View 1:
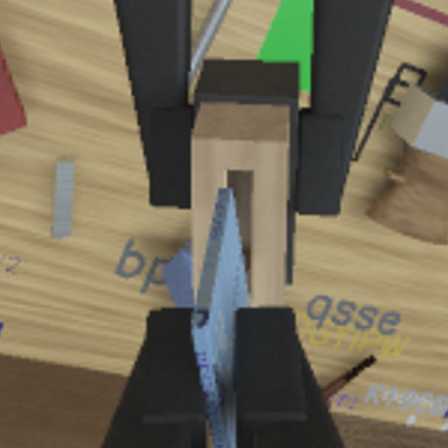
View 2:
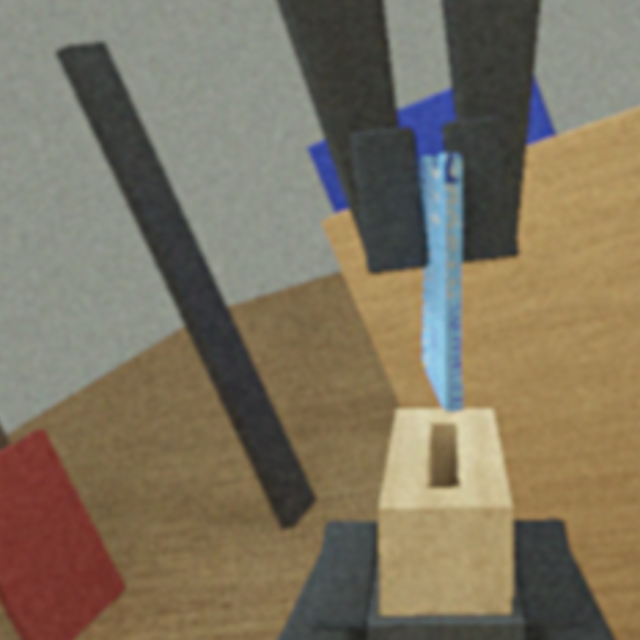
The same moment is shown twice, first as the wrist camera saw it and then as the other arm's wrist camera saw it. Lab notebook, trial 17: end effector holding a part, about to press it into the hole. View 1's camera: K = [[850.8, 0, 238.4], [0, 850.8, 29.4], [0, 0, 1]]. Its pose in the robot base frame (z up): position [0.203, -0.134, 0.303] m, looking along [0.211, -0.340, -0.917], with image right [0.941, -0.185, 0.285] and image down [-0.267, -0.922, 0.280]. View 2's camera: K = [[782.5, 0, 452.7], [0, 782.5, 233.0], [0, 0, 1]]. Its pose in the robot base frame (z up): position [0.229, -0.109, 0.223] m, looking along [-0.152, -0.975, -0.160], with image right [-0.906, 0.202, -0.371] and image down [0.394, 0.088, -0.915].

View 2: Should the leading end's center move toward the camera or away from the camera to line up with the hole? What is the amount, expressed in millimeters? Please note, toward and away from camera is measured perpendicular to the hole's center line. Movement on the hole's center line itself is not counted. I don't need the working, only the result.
Away, 5 mm
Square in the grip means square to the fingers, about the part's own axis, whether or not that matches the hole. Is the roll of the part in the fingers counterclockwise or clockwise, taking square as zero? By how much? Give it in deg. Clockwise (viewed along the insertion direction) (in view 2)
Counterclockwise, 8°
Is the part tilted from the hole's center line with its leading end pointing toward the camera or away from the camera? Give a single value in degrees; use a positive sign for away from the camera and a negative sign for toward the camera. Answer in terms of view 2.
0
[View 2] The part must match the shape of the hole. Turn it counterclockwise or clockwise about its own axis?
Clockwise
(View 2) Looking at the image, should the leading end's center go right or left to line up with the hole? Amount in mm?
Right, 1 mm
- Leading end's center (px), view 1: (235, 251)
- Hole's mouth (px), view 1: (238, 236)
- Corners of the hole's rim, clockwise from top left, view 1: (226, 171), (250, 172), (249, 298), (226, 296)
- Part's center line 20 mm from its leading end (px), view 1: (222, 337)
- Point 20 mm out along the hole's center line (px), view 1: (226, 312)
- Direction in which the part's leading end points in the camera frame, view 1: [0.09, -0.36, 0.93]
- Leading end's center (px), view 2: (440, 386)
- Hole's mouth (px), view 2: (445, 450)
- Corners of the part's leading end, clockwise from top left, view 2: (423, 364), (437, 364), (462, 412), (445, 413)
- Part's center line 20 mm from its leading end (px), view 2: (439, 243)
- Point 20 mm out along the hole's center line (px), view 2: (444, 316)
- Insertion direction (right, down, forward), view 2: [0.00, 1.00, 0.09]
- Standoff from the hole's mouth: 11 mm
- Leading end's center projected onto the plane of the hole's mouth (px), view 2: (441, 463)
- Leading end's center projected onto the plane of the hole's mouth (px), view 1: (241, 213)
